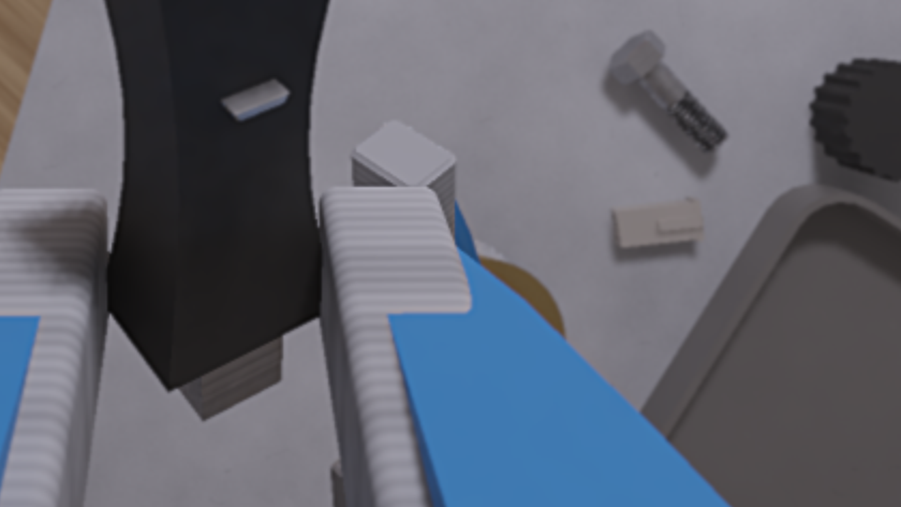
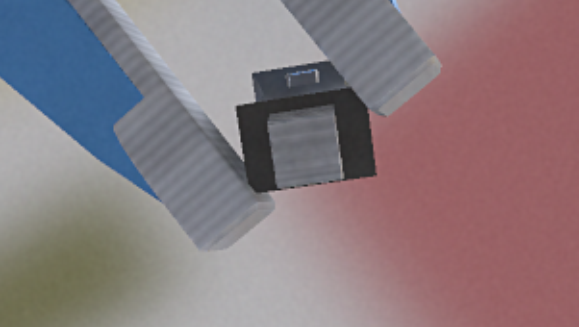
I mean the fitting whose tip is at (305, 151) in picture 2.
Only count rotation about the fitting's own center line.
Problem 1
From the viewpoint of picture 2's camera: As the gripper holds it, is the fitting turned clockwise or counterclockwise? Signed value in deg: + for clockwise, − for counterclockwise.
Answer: 32
